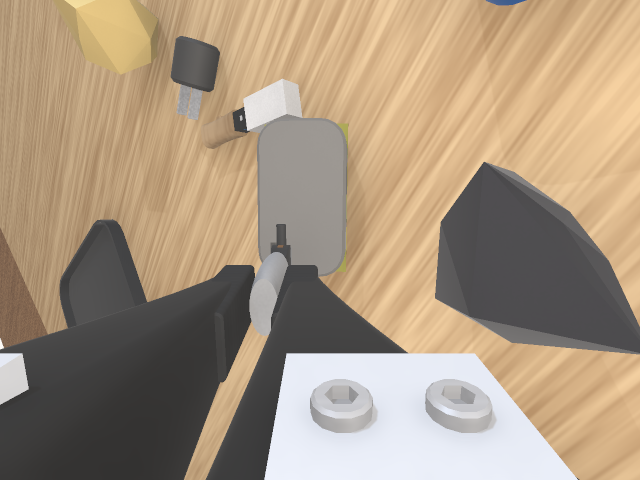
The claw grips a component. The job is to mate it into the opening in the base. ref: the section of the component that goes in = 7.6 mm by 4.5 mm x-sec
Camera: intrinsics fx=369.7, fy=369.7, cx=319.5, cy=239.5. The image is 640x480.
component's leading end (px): (286, 255)
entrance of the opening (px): (276, 252)
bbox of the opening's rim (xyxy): [270, 242, 282, 261]
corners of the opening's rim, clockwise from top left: (270, 242), (282, 242), (282, 261), (270, 261)
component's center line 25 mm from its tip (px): (279, 270)
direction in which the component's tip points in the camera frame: [0.01, -0.19, 0.98]
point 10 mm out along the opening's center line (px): (271, 255)
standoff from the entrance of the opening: 5.5 mm
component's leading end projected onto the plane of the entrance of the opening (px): (289, 253)

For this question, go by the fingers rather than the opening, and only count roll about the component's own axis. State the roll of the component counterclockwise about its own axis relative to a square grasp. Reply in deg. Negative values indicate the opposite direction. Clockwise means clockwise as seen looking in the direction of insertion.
0

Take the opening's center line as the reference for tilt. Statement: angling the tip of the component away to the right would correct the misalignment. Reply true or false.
true

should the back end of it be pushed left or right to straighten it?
left

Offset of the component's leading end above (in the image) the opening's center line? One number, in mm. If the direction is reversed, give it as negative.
-0.5

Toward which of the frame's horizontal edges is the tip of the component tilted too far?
Toward the top edge

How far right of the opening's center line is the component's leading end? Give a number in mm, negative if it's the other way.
5.7
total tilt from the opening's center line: 7°
